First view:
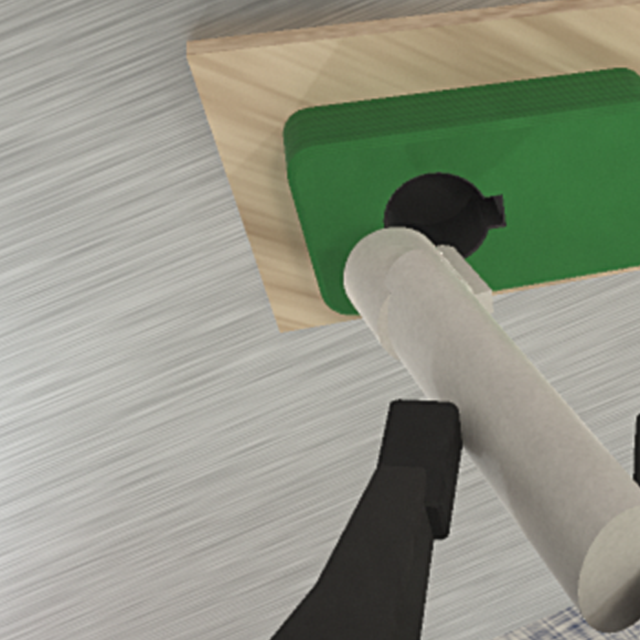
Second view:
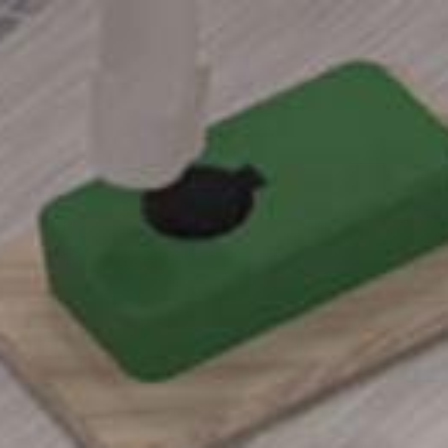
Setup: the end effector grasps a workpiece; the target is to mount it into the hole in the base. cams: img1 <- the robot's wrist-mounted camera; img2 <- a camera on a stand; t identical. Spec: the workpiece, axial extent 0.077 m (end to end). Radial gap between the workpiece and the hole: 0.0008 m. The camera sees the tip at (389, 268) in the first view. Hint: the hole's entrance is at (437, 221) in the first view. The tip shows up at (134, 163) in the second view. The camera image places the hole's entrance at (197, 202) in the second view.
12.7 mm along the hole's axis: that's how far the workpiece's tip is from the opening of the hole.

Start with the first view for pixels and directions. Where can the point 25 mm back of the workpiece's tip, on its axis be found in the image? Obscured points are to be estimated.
(449, 346)
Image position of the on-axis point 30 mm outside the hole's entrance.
(467, 321)
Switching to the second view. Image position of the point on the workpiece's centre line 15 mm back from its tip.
(143, 78)
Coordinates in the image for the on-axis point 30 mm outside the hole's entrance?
(179, 51)
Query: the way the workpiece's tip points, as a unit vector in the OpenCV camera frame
[-0.14, 0.73, 0.66]
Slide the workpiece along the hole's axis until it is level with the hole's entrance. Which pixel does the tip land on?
(143, 226)
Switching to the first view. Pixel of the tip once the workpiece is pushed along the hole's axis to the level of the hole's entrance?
(380, 228)
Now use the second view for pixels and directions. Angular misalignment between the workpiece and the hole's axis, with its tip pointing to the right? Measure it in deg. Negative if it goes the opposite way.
-11.8
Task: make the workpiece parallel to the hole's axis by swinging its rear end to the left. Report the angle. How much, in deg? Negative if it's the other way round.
11.8
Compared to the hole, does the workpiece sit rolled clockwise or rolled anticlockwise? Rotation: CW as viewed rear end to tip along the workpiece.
clockwise
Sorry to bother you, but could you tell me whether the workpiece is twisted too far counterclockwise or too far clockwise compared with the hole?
Clockwise
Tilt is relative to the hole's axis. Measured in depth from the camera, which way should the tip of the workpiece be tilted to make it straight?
Away from the camera
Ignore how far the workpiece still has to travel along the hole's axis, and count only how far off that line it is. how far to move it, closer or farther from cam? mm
farther, 4 mm
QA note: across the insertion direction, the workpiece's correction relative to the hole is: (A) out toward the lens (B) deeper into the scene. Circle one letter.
B
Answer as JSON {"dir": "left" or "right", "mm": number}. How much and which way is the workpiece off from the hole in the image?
{"dir": "left", "mm": 9}
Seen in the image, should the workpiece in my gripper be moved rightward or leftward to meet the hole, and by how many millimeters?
Rightward, 9 mm
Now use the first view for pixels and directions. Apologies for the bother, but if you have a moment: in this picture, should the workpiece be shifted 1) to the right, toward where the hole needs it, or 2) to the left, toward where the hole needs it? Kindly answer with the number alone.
1
